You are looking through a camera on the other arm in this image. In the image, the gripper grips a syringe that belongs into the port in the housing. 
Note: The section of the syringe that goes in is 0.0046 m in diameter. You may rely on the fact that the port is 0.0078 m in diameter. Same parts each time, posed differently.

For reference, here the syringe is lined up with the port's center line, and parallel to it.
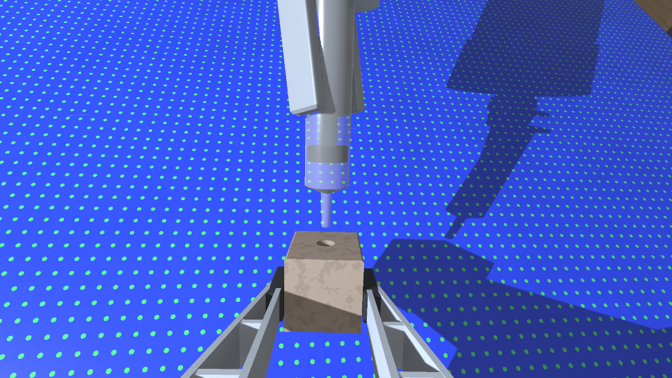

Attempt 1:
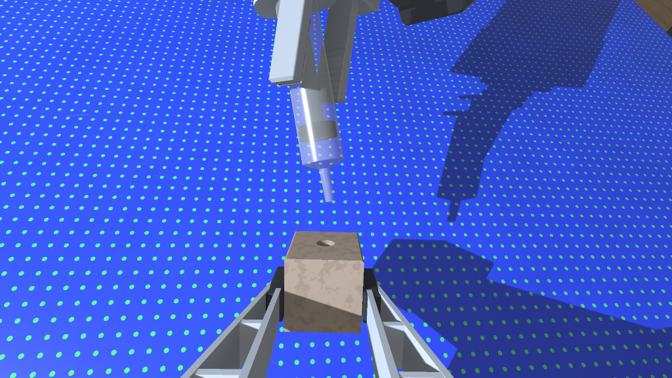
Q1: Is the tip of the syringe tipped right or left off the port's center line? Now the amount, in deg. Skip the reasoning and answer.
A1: Right, 11 degrees
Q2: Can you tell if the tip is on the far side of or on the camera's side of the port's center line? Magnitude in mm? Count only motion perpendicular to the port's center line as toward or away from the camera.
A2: Far side, 6 mm
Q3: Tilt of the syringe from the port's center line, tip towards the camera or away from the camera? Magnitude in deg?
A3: Towards, 10 degrees

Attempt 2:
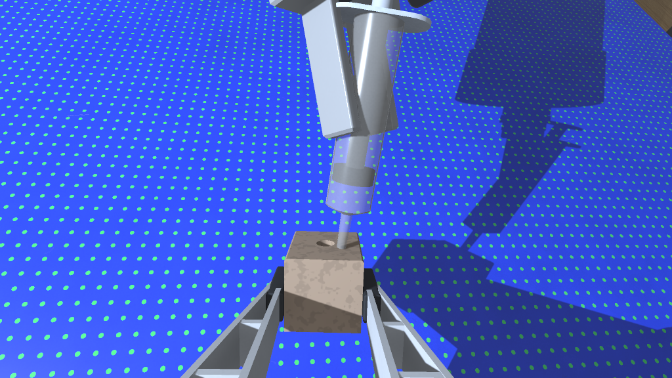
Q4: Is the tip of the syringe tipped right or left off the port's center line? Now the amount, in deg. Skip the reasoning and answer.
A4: Left, 7 degrees
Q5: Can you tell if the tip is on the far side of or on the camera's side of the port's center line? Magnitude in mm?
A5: Camera's side, 6 mm
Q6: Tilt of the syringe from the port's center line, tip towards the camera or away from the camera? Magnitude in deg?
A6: Away, 2 degrees

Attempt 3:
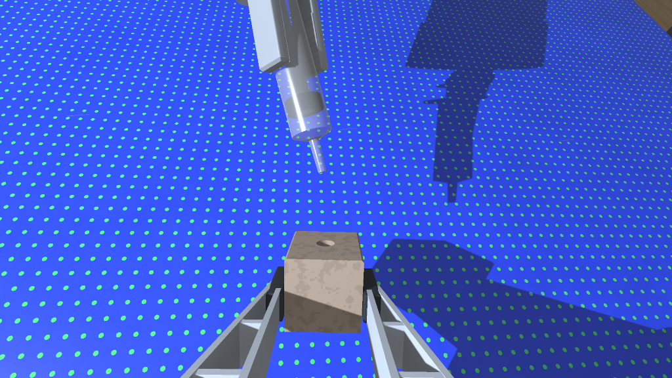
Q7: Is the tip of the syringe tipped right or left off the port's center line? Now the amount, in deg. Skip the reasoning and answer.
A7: Right, 16 degrees
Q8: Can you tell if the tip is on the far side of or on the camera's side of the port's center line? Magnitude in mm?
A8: Far side, 10 mm
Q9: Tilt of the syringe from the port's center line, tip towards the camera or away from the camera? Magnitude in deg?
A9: Towards, 14 degrees

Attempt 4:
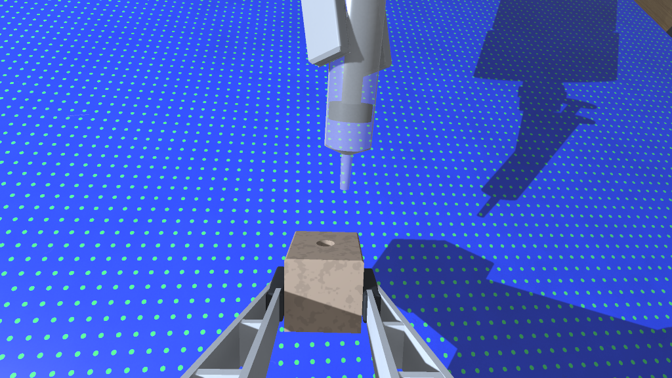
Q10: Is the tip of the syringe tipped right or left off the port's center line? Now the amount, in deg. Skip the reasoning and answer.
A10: Left, 2 degrees
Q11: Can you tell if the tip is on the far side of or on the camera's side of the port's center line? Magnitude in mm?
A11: Camera's side, 3 mm
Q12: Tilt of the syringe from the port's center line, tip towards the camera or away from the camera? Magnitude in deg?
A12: Away, 8 degrees

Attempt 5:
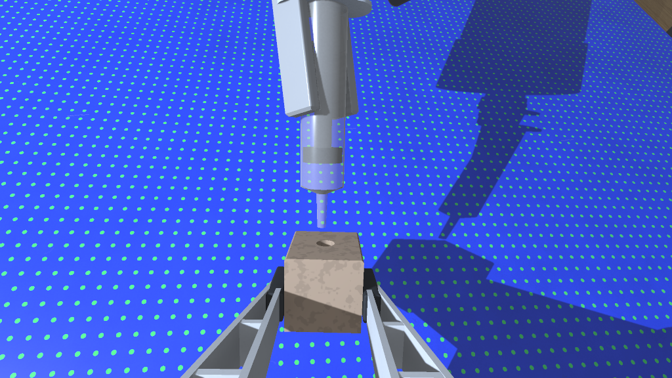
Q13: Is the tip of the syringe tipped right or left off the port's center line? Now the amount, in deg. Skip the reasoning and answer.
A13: 0 degrees
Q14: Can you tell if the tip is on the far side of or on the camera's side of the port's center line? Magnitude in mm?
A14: Far side, 2 mm
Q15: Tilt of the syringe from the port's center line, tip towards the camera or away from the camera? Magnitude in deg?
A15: Towards, 1 degree

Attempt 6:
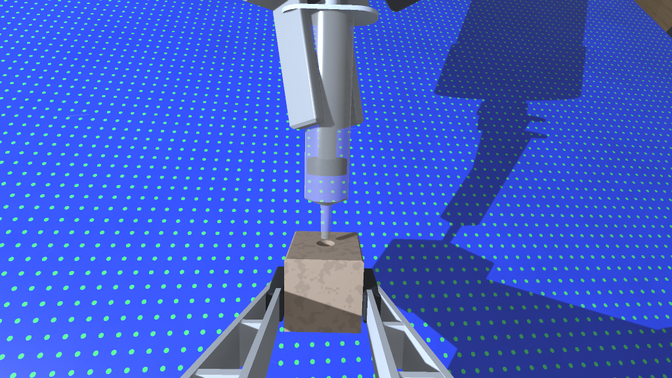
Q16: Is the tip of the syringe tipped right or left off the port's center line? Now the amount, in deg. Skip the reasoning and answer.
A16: 0 degrees
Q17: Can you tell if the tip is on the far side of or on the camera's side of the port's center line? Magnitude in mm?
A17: 0 mm
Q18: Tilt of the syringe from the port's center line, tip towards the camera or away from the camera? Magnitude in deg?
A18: 0 degrees

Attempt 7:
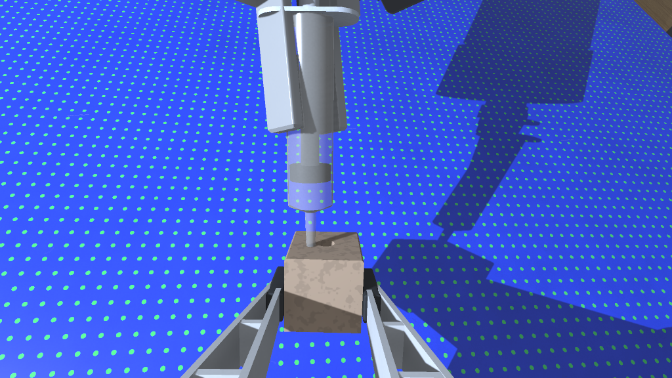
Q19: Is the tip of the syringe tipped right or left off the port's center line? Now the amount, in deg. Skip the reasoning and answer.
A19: Right, 1 degree
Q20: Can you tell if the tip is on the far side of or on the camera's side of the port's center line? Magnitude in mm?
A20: Camera's side, 3 mm
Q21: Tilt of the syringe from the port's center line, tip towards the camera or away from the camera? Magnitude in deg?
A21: Away, 1 degree
